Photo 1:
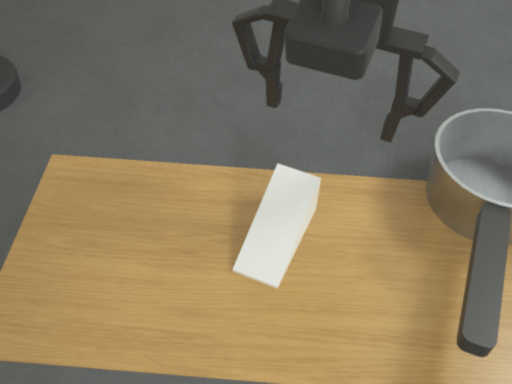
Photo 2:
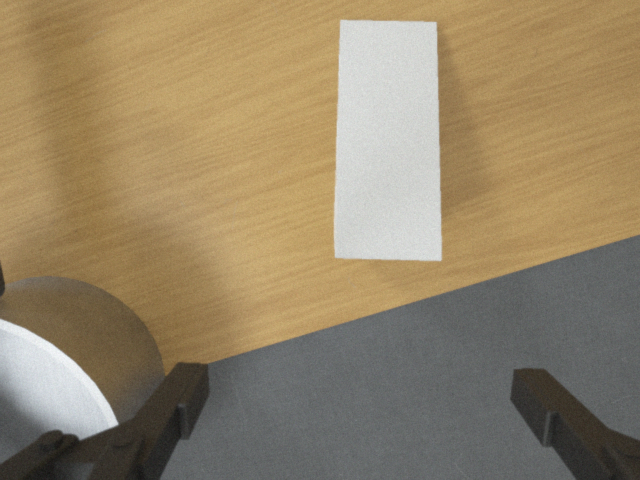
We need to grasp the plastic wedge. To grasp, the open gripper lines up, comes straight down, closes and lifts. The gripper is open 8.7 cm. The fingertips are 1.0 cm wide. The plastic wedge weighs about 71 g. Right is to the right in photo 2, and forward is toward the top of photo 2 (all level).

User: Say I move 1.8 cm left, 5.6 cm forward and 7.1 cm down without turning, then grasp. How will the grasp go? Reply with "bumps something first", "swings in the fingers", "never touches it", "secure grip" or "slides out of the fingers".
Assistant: bumps something first

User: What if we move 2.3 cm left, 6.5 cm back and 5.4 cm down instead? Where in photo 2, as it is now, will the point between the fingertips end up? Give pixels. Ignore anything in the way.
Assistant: (295, 442)
